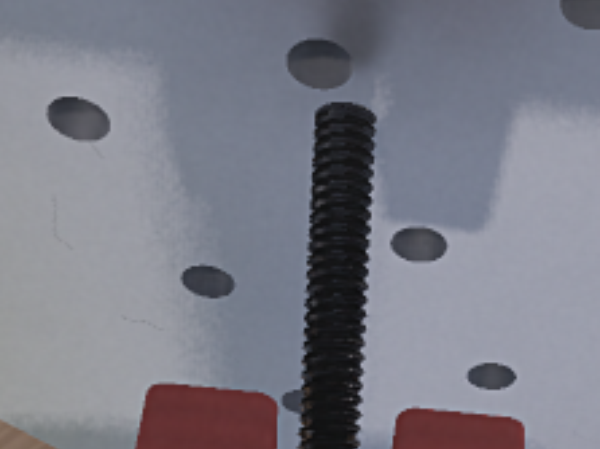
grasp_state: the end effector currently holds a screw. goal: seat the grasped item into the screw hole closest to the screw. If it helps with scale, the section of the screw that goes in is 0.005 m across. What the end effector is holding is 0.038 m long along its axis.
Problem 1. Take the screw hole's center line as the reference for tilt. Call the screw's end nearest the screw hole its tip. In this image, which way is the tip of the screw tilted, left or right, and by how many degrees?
Left, 3 degrees
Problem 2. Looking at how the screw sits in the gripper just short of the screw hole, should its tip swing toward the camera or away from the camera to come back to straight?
Its tip should swing 19° away from the camera.
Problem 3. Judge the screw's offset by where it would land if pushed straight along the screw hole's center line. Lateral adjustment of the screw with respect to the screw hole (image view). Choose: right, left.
Left
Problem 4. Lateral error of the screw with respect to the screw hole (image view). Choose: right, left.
Right
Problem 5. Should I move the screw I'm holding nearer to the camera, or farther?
I should move it nearer.
